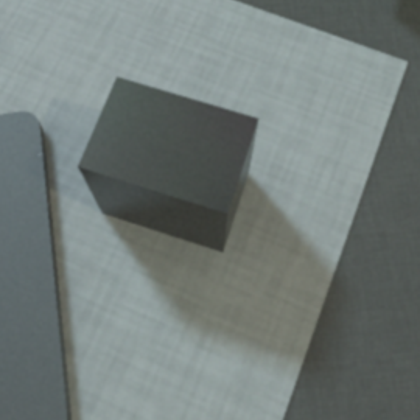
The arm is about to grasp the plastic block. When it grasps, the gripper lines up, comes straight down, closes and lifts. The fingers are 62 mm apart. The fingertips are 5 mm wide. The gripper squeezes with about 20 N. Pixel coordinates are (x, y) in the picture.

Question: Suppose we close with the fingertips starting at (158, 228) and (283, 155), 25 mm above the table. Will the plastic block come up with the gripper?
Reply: No.
